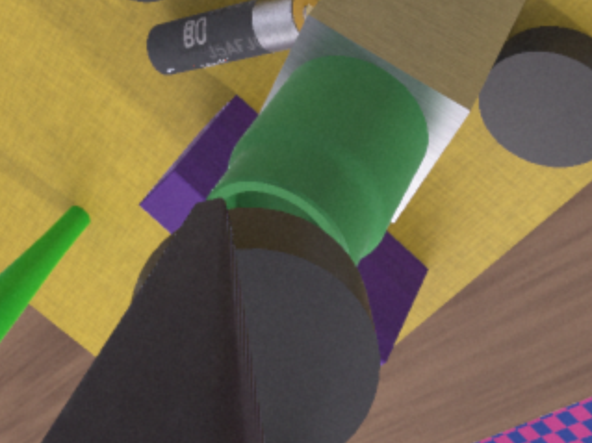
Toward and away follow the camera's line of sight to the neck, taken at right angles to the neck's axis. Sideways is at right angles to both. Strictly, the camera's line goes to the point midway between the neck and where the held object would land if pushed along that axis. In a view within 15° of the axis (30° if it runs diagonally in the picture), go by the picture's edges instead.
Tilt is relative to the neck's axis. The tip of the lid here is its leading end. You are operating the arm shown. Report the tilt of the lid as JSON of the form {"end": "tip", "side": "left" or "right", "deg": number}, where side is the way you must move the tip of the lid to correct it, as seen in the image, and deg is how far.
{"end": "tip", "side": "right", "deg": 15}
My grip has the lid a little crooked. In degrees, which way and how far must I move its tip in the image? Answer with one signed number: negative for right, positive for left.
-15°
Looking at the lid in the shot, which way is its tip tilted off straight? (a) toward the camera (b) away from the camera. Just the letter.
b
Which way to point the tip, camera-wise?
Toward the camera.
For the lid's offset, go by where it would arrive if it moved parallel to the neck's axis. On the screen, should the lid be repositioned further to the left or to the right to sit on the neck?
It should be repositioned further to the left.
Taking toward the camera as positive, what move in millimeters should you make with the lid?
-27 mm
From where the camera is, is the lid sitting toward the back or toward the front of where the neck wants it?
front
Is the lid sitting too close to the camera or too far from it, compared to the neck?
Too close
